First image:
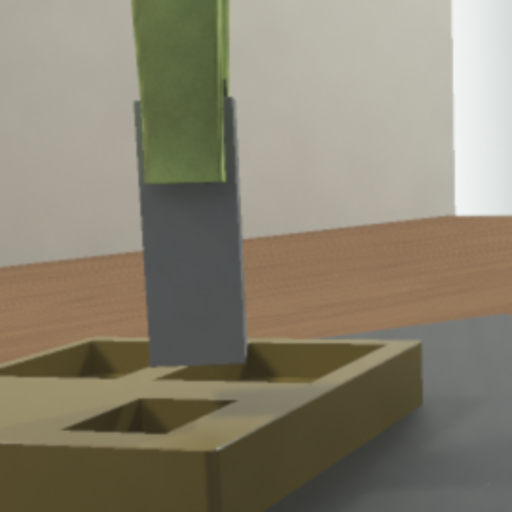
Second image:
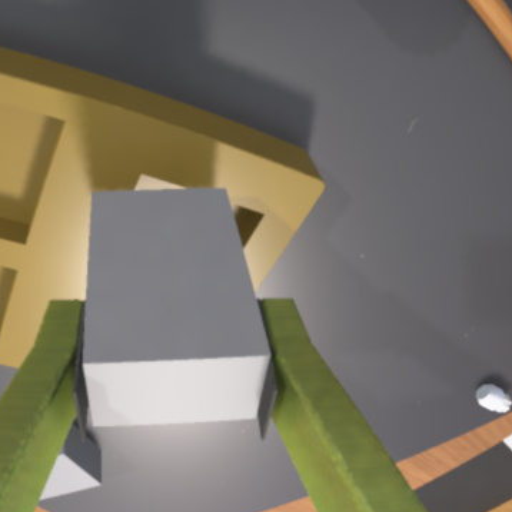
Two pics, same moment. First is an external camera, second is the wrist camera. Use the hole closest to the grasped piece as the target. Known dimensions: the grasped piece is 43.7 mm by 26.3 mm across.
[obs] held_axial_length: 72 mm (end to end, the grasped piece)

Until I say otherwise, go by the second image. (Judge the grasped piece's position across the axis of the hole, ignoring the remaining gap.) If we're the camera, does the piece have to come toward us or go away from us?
away from us
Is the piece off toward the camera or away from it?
toward
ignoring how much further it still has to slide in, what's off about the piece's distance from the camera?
it's too close
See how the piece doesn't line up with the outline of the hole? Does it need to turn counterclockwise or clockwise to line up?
clockwise
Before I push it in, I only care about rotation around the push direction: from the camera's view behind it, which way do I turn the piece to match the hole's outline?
Clockwise
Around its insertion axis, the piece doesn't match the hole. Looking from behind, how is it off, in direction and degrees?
Counter-clockwise by 21.9°
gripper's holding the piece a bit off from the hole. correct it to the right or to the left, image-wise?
to the right
